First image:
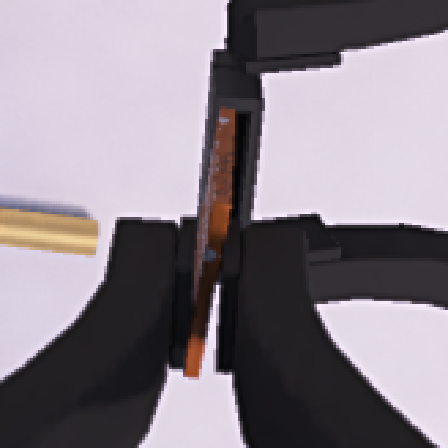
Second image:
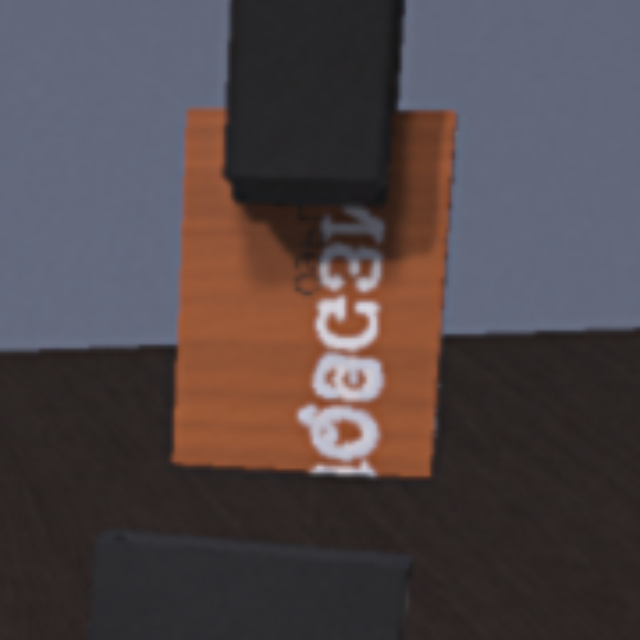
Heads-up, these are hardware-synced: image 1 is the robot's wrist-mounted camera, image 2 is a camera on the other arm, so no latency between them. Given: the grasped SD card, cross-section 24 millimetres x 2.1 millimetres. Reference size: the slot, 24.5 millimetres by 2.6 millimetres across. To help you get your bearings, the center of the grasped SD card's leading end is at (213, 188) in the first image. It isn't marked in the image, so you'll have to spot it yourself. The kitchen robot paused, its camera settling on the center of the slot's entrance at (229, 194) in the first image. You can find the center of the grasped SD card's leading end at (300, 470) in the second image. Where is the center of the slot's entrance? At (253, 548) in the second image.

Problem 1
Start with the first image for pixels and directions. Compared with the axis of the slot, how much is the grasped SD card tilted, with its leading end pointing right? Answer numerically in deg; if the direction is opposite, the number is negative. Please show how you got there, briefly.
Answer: Leading end at (213, 188)
30 mm back along its center line: (206, 286)
If it were straight, that would be at (216, 280)
The difference has a component of 10.3 px left
At about 8.35 px/mm, that's 10.3 / 8.35 = 1.2 mm
Its rear end leans asin(1.2 / 30) = 2° that way, so its leading end points right
Answer: 2
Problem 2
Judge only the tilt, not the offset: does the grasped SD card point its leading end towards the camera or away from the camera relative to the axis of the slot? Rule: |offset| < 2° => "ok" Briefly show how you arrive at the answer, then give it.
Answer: If it were straight, the grasped SD card would be seen about 22° from end-on
It's seen about 23° from end-on
Its rear end leans 23 - 22 = 1° away from the camera, so its leading end points towards the camera
Answer: ok
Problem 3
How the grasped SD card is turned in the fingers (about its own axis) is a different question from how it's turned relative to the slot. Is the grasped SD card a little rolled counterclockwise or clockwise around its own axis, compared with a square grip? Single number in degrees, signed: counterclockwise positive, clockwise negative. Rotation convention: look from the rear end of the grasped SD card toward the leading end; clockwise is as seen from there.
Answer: -5
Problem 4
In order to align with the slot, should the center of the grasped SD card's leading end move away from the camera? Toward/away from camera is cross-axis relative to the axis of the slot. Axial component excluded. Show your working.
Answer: The first image: leading end at (213, 188), slot at (229, 194)
The second image: leading end at (300, 470), slot at (253, 548)
Let g be the gap along the axis, d the offset away from the first image's camera, and s the offset to the right in the first image
s ≈ -2.2 mm
In the first image it looks -1.0 mm out along the axis: 0.37 g + 0.93 d + 0.01 s = -1.0
In the second image it looks 7.5 mm out along the axis: 0.98 g - 0.18 s = 7.5
Solving: g = 7.2 mm, d = -3.9 mm
Answer: yes
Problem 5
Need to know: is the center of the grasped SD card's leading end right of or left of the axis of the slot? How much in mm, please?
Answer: left, 2.2 mm
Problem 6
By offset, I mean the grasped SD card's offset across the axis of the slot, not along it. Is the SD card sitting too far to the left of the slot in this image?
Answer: Yes
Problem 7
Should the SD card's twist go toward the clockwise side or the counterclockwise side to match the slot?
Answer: counterclockwise
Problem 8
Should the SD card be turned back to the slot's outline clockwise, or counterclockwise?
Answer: counterclockwise
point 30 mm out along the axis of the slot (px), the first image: (235, 283)
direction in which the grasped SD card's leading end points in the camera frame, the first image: [0.08, -0.44, 0.89]
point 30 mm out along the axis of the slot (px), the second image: (278, 215)
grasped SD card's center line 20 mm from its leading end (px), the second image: (312, 249)
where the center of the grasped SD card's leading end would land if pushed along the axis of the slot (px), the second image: (294, 546)
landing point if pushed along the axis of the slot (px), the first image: (213, 169)
